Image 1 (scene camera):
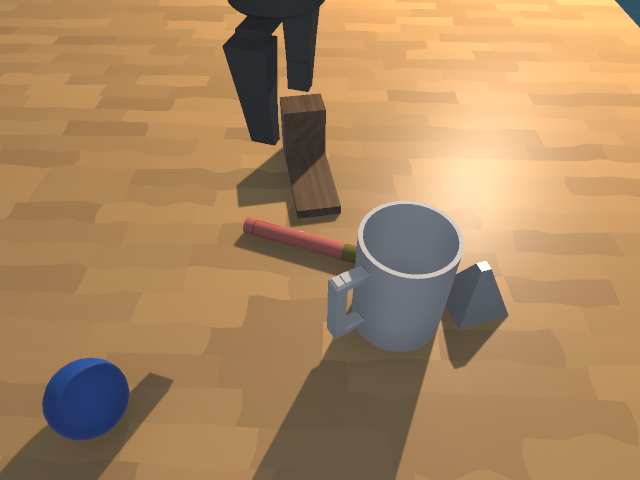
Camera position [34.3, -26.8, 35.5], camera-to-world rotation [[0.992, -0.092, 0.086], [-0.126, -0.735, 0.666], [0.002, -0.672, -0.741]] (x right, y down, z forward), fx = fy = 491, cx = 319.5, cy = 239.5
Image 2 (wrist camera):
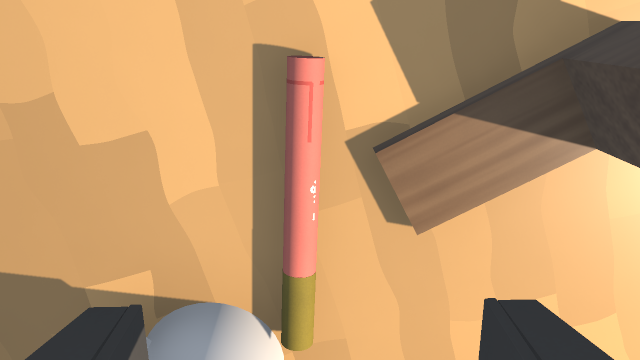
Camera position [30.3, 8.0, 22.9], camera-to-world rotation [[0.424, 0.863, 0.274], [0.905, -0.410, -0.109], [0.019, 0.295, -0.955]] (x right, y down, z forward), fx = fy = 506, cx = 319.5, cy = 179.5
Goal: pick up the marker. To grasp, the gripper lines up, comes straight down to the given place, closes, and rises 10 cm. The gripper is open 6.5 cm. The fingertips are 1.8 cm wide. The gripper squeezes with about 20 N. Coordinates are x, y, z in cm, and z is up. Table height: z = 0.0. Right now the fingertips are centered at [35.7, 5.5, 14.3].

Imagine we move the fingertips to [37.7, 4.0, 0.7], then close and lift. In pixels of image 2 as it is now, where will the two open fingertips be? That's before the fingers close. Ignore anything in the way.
[230, 213] and [369, 210]

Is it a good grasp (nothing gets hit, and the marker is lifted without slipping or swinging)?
Yes.
